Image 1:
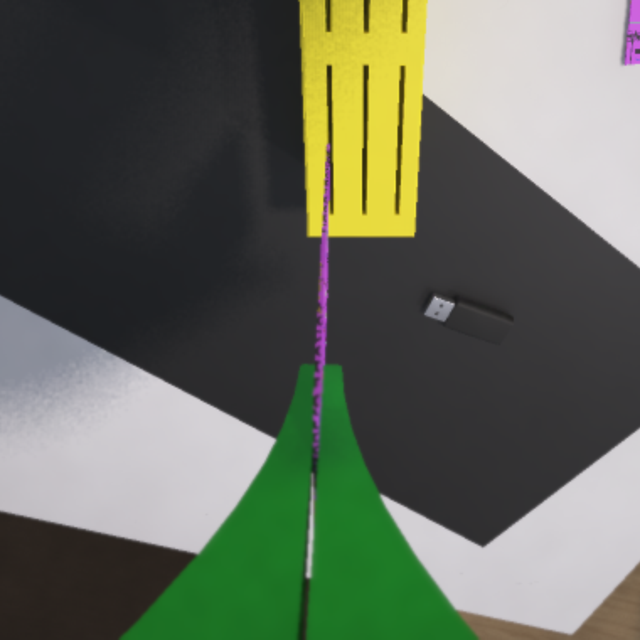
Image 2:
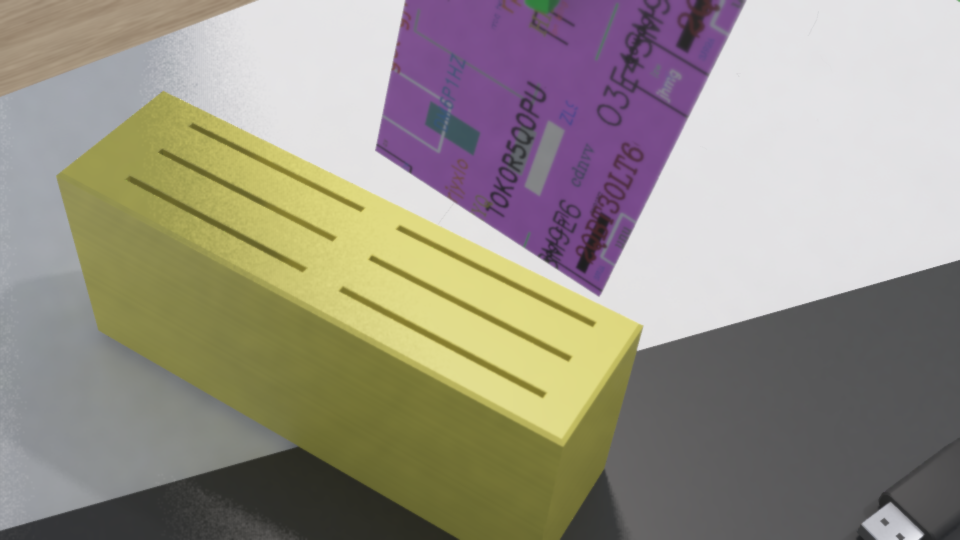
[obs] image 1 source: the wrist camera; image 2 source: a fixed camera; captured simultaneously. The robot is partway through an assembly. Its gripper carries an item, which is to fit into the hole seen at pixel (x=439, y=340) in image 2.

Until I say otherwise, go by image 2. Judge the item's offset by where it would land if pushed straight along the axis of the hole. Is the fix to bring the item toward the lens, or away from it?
Away from the lens, 4.0 mm.
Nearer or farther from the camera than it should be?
nearer
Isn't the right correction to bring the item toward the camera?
No
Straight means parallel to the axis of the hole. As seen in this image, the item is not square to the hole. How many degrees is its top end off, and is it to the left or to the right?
7.9 degrees, to the right
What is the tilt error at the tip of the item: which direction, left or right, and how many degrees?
Left, 7.9°
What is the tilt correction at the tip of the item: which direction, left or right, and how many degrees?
Right, 7.9°
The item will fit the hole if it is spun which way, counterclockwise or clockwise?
counterclockwise
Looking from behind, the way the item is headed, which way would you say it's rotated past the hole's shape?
Clockwise.
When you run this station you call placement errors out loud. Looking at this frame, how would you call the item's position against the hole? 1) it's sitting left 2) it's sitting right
2
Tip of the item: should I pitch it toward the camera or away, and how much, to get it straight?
Toward, 4.1°
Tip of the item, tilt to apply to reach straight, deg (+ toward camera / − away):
4.1°
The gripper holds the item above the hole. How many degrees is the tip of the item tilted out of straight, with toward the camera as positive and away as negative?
-4.1°
